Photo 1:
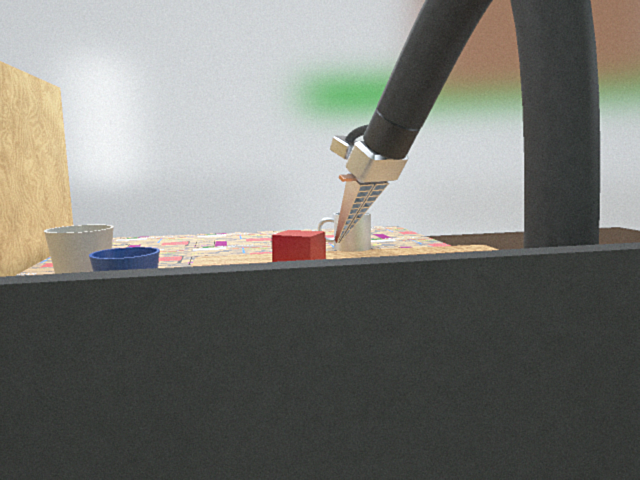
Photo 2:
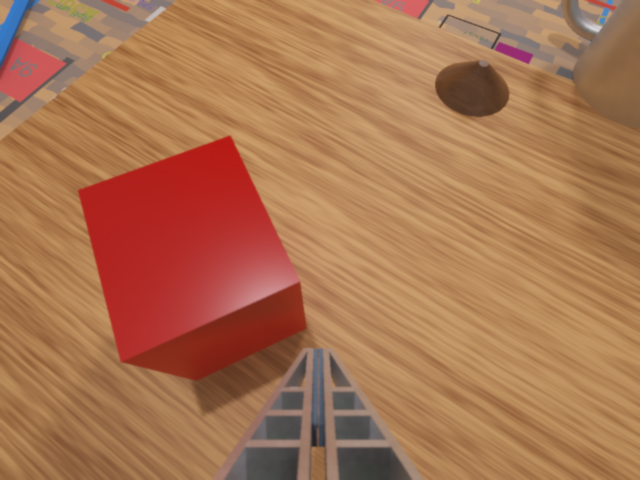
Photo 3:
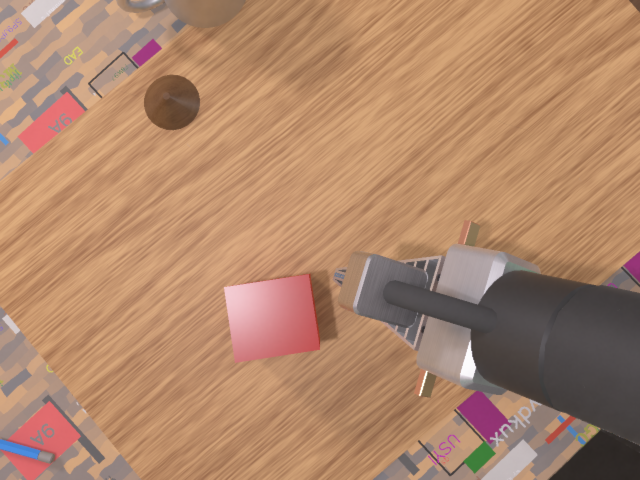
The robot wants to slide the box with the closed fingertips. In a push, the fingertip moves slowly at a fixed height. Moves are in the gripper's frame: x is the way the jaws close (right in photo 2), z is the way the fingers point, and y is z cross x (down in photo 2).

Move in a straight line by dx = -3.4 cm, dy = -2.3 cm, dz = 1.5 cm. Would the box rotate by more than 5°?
No.

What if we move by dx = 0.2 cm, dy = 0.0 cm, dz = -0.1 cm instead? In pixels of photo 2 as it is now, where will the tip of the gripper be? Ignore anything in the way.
(324, 358)

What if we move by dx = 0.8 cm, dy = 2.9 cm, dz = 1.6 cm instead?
(338, 406)

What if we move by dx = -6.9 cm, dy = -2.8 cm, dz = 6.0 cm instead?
(177, 244)

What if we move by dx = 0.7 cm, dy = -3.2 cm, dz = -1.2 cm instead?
(341, 276)

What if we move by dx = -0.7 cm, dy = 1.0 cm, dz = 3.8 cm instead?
(302, 337)

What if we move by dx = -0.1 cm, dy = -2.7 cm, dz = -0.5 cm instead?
(316, 284)

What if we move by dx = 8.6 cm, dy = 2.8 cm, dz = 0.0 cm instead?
(558, 428)

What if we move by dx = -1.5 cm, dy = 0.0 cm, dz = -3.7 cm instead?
(257, 428)
